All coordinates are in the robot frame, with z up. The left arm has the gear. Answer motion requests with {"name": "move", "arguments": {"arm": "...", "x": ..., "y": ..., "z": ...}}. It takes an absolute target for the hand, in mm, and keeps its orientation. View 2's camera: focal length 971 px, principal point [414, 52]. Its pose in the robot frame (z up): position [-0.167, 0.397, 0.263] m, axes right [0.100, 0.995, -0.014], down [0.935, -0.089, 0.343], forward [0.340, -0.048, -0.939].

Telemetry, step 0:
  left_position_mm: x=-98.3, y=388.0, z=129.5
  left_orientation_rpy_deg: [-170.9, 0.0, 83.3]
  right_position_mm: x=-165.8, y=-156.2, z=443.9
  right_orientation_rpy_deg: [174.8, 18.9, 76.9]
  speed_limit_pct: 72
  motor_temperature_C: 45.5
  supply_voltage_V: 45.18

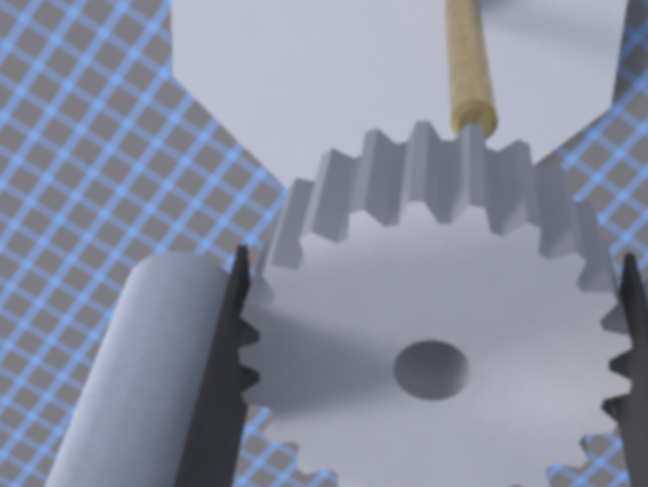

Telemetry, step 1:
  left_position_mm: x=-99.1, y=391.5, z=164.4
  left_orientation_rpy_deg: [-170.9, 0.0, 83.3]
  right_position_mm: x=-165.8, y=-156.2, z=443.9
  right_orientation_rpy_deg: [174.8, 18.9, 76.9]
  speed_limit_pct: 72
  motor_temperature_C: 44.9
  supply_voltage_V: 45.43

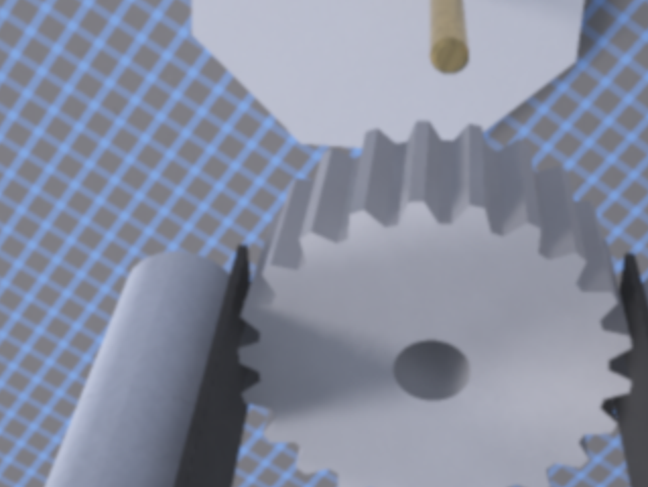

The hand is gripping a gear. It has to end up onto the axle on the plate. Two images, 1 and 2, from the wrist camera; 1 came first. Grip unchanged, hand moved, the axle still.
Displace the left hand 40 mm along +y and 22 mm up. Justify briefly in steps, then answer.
Now at x=-99.1, y=391.5, z=164.4
Move by x=0.0, y=40.0, z=22.0
x: -99.1 + 0.0 = -99.1
y: 391.5 + 40.0 = 431.5
z: 164.4 + 22.0 = 186.4
=> {"name": "move", "arguments": {"arm": "left", "x": -99.1, "y": 431.5, "z": 186.4}}
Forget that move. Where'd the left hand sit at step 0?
x=-98.3, y=388.0, z=129.5
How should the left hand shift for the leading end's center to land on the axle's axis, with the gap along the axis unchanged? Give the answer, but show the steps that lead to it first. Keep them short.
Now at x=-99.1, y=391.5, z=164.4
Move by x=0.4, y=3.3, z=0.0
x: -99.1 + 0.4 = -98.7
y: 391.5 + 3.3 = 394.8
z: 164.4 + 0.0 = 164.4
=> {"name": "move", "arguments": {"arm": "left", "x": -98.7, "y": 394.8, "z": 164.4}}
